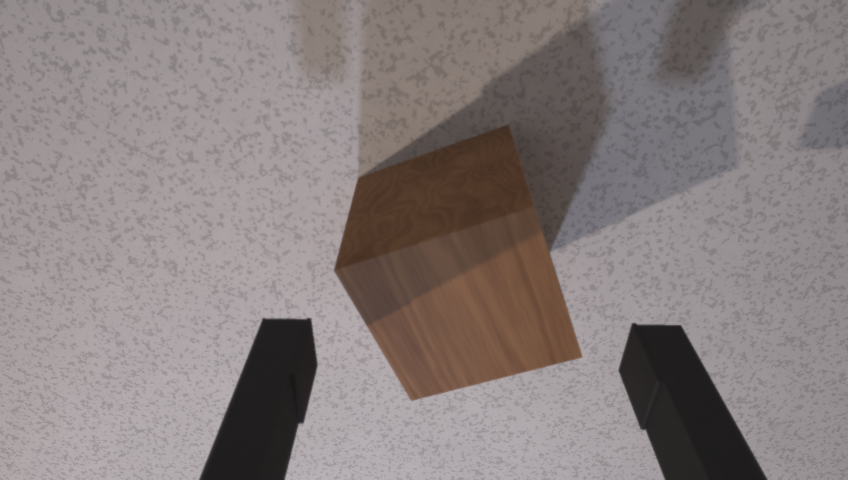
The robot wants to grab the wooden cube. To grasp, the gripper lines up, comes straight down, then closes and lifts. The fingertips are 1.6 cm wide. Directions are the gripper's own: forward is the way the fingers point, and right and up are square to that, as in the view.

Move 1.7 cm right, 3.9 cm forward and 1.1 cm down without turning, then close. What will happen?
A finger hits the wooden cube on the way in.
